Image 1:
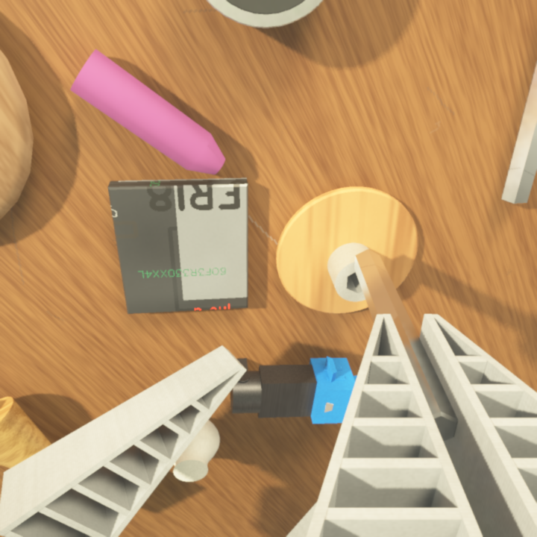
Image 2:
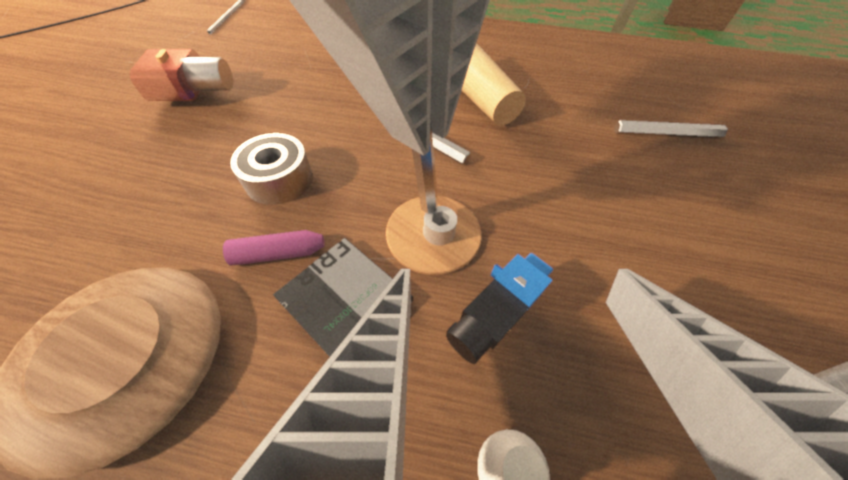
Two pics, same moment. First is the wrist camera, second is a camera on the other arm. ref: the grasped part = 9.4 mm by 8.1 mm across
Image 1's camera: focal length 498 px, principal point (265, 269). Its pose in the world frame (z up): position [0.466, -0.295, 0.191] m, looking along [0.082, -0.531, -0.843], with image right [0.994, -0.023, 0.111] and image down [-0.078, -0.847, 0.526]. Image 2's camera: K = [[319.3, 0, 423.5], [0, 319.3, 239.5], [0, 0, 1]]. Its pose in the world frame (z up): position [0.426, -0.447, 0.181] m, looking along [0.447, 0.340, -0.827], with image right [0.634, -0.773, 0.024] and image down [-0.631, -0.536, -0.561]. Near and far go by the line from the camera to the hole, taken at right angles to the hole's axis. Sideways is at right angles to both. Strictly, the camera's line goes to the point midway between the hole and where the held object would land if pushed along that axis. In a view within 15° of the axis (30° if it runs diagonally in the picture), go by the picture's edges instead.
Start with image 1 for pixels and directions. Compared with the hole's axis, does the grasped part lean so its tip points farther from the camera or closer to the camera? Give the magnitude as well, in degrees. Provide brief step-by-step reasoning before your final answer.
Tip at (366, 260)
30 mm back along its center line: (386, 309)
If it were straight, that would be at (395, 314)
The difference has a component of 8.2 px closer to the camera
At about 2.66 px/mm, that's 8.2 / 2.66 = 3.1 mm
Its tail end leans asin(3.1 / 30) = 6° that way, so its tip points farther from the camera
Answer: 6° farther
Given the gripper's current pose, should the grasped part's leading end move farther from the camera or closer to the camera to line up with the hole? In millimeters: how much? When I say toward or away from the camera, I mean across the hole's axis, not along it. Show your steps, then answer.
Image 1: tip at (366, 260), hole at (359, 281)
Image 2: tip at (429, 207), hole at (440, 218)
Let g be the gap along the axis, d the offset away from image 1's camera, and s the offset to the right in image 1
s ≈ 5.4 mm
In image 1 it looks -5.2 mm out along the axis: 0.61 g + 0.8 d - 0.02 s = -5.2
In image 2 it looks -6.3 mm across the axis (right is positive): 0.99 d + 0.1 s = -6.3
Solving: g = 0.7 mm, d = -6.9 mm
Answer: 6.9 mm farther
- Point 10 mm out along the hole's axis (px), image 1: (367, 298)
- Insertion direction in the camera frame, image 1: [-0.11, -0.53, 0.84]
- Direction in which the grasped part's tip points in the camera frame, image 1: [-0.01, -0.47, 0.88]
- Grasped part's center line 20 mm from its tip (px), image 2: (426, 181)
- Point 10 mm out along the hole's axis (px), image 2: (442, 205)
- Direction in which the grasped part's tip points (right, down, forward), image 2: [0.09, 0.53, 0.84]
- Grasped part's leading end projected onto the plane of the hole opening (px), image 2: (429, 208)
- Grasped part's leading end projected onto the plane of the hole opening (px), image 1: (365, 259)
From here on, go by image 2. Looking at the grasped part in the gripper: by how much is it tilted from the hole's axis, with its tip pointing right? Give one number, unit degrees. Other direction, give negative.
6
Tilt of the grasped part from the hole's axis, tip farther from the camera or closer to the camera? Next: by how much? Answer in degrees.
2° farther
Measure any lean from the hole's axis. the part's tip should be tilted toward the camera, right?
yes
